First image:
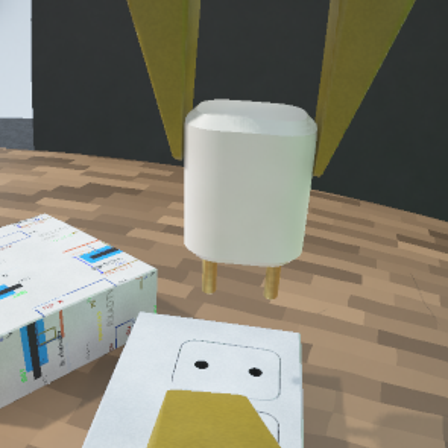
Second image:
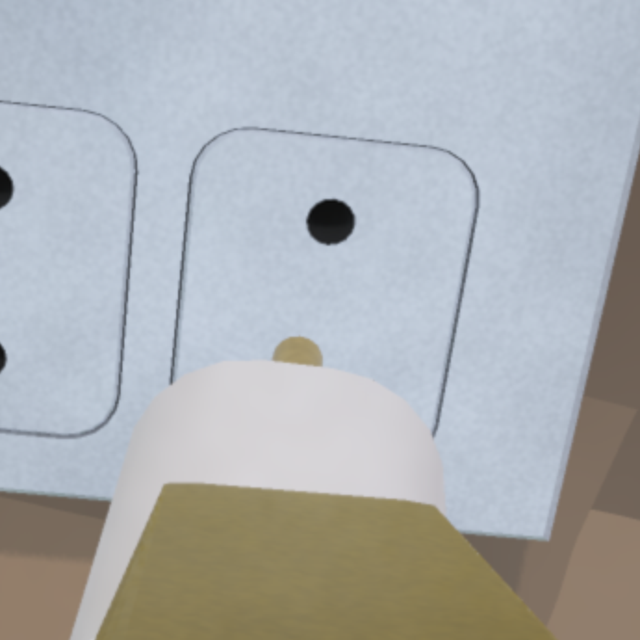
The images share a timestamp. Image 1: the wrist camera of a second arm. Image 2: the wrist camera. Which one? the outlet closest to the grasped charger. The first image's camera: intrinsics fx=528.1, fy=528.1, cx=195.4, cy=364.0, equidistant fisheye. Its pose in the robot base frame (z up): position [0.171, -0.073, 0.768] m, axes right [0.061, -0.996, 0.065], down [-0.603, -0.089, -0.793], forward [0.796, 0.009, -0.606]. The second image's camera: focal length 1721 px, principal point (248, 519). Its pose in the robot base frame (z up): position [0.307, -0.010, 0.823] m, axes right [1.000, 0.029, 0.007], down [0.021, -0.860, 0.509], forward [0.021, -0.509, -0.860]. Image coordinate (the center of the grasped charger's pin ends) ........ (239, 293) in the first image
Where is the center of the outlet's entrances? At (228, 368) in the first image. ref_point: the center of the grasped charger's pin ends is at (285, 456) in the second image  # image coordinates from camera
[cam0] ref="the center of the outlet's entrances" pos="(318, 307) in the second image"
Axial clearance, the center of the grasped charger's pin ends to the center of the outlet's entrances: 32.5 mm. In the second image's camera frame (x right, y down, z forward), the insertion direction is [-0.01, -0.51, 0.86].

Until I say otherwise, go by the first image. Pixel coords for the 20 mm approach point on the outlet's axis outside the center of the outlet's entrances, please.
(234, 320)

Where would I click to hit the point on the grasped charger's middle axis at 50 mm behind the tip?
(250, 136)

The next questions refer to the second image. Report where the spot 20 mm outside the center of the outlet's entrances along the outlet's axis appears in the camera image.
(327, 392)

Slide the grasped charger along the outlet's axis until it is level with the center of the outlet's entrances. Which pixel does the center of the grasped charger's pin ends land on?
(277, 308)

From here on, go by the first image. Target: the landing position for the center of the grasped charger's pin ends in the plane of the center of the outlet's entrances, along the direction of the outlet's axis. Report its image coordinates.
(228, 376)

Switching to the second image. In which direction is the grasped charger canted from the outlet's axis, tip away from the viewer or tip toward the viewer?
Away

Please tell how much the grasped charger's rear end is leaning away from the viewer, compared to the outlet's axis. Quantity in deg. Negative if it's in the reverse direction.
-3

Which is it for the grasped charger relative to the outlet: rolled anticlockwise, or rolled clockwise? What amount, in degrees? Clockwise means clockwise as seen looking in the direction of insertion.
Anticlockwise, 1 degree

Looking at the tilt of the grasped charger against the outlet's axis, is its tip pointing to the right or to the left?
Right

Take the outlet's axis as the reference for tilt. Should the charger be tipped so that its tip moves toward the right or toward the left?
Its tip should move toward the left.
